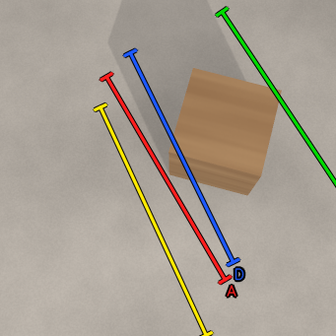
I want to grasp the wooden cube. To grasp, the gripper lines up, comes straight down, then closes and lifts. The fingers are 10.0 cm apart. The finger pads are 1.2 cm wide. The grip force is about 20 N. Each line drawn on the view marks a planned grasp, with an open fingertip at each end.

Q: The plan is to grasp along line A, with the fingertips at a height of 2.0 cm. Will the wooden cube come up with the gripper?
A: No
